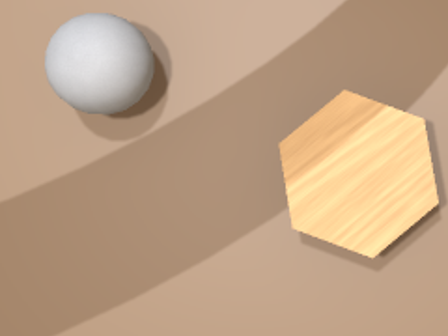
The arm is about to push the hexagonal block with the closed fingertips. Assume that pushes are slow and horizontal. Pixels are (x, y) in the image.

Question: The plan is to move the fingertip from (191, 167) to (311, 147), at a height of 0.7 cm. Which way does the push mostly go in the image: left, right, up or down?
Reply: right

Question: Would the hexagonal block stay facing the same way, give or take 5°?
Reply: No
